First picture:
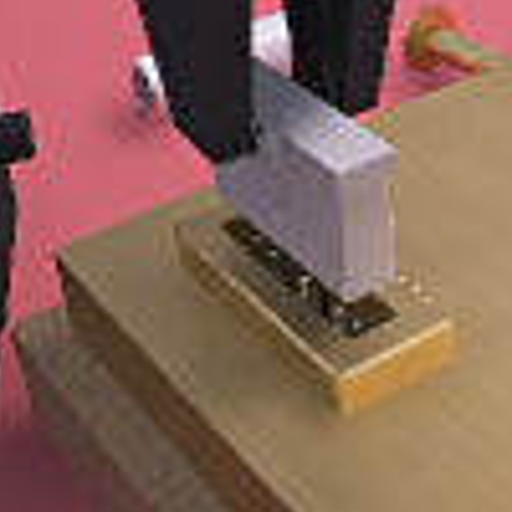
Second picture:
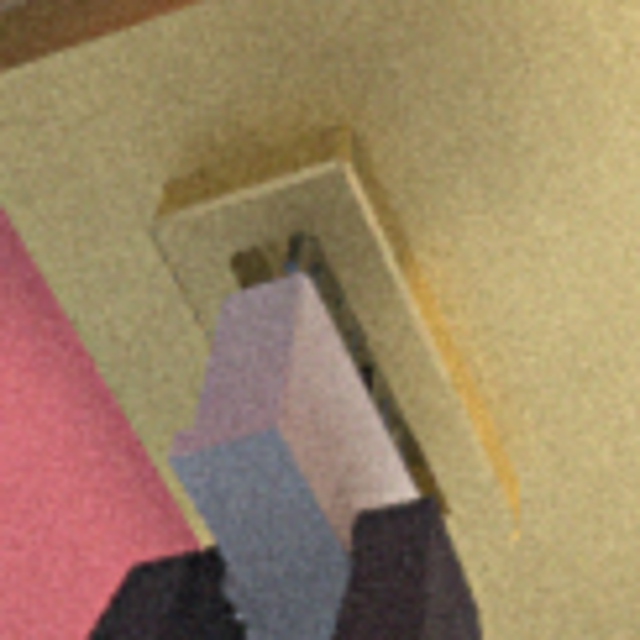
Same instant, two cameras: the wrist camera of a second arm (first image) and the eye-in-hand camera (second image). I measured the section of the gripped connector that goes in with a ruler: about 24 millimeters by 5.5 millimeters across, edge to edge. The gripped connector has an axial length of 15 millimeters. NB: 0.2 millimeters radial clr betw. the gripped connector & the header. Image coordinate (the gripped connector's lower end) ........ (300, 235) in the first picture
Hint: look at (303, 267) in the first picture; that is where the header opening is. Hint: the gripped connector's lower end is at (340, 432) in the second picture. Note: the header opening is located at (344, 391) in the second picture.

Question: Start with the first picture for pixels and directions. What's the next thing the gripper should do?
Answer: It's lined up and straight, so slide it straight in.

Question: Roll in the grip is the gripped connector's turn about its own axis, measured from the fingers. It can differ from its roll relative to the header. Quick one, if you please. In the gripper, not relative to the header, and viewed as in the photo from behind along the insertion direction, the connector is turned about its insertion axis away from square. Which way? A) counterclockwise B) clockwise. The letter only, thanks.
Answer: A

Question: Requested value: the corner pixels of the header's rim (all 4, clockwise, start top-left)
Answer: (217, 225), (264, 204), (400, 315), (349, 340)

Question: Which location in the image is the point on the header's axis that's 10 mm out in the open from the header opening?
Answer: (294, 182)

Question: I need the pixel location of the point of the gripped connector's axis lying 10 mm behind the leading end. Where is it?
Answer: (291, 148)

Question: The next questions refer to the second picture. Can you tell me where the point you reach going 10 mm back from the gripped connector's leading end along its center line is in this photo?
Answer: (328, 555)

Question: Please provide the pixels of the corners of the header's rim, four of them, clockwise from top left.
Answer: (224, 256), (312, 228), (453, 515), (373, 538)

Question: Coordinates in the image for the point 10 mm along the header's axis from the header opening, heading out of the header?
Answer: (332, 505)

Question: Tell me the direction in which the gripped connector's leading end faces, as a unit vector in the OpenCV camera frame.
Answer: [0.00, -0.41, 0.91]

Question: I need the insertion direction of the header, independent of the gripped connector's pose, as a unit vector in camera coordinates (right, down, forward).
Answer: [0.00, -0.41, 0.91]

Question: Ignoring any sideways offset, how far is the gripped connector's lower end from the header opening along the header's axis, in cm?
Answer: 0.39 cm

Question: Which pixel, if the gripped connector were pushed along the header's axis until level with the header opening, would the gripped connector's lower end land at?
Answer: (345, 391)

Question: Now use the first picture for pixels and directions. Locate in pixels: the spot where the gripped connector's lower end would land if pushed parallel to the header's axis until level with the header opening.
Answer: (304, 267)
